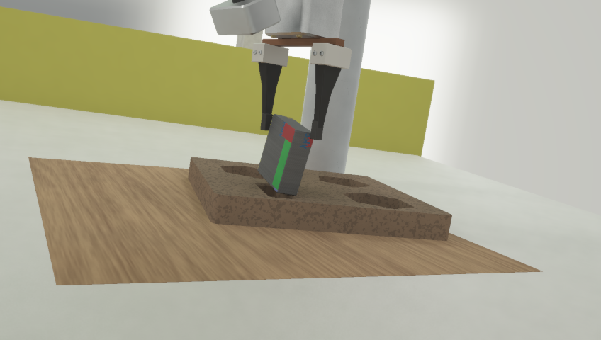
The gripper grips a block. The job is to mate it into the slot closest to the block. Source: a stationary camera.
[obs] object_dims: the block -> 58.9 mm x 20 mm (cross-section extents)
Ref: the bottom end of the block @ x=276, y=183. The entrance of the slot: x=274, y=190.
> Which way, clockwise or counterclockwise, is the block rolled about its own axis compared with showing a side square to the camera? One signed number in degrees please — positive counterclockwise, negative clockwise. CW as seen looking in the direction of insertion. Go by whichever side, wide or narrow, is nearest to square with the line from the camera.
24
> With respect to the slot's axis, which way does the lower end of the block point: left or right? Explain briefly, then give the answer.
Lower end at x=276, y=183
50 mm back along its center line: x=291, y=131
If it were straight, that would be at x=283, y=129
The difference has a component of 7.2 px right
At about 1.1 px/mm, that's 7.2 / 1.1 = 6.5 mm
Its upper end leans asin(6.5 / 50) = 7° that way, so its lower end points left
So: Left
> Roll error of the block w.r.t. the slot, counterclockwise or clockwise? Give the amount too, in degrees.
Counterclockwise, 7°
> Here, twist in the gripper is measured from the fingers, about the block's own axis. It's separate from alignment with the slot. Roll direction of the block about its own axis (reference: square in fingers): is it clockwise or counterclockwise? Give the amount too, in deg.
Clockwise, 18°
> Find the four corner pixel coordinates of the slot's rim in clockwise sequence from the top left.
x=255, y=182, x=277, y=185, x=294, y=198, x=270, y=196
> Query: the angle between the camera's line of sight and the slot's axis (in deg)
80°
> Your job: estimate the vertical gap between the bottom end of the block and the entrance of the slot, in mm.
5.1 mm
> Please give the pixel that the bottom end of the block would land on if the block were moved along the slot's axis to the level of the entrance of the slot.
x=275, y=188
